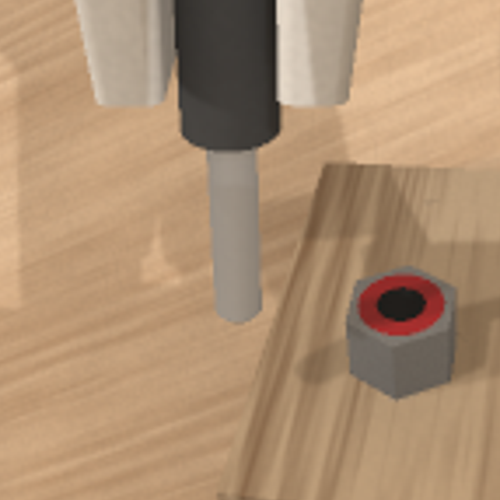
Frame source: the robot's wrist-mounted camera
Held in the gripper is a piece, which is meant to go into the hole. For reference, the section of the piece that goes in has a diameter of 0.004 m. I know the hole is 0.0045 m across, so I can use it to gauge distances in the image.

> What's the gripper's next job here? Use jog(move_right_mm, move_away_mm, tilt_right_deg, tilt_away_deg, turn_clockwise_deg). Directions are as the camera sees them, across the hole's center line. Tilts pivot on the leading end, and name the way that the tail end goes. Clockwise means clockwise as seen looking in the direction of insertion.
jog(14.2, 2.3, -6, -7, 0)
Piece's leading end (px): [238, 313]
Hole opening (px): [401, 304]
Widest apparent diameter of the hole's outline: 50 px
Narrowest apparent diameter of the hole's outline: 34 px
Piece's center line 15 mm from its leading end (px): [232, 161]
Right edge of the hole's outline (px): [425, 301]
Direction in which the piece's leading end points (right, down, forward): [0.00, 0.90, 0.44]
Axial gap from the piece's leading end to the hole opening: 3.6 mm
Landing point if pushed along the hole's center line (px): [244, 342]
